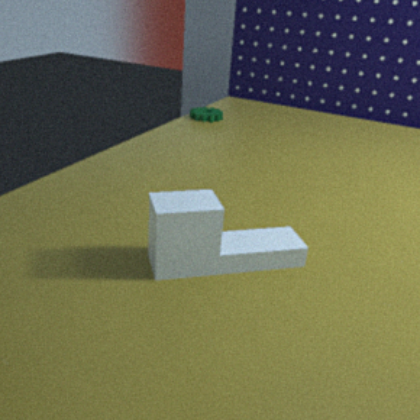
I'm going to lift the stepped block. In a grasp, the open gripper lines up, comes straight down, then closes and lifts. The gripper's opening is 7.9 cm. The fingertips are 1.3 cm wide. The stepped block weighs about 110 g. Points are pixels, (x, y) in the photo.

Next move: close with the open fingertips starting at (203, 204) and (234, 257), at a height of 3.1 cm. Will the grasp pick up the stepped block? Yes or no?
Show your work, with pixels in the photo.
Way in: clear.
The fingers overlap it by 2.3 cm from their tips.
Width at the pads: 3.2 cm
Once gripped, the pads press on it head-on.
Weight: about 110 g
Center of mass: (207, 239), 0.5 cm horizontally from the middle of where it's gripped
The pads can hold that.
Answer: Yes
